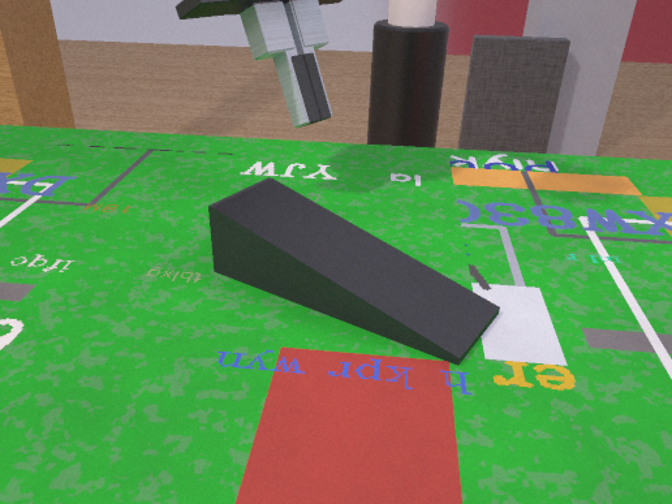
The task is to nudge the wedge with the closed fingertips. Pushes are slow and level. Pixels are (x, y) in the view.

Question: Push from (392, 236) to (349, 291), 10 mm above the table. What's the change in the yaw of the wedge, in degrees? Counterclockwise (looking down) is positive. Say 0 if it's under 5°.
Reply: -45

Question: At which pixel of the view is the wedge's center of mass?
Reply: (318, 259)

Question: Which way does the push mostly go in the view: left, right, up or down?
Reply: down
